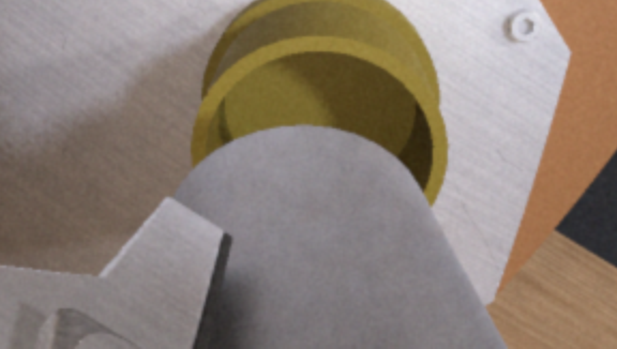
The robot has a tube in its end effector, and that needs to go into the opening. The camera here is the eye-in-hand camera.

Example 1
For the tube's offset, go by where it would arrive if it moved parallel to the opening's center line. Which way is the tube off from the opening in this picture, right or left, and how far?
Left, 2.2 mm
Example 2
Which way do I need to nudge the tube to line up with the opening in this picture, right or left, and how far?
Right, 2.2 mm
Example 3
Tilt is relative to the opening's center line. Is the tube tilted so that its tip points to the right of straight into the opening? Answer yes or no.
no
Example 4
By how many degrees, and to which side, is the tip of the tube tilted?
7° to the left
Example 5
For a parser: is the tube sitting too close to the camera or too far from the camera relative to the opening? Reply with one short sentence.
It is too far from the camera.
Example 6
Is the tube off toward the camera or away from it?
away
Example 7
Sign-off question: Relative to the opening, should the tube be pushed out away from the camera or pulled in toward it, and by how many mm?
In toward the camera, 3.0 mm
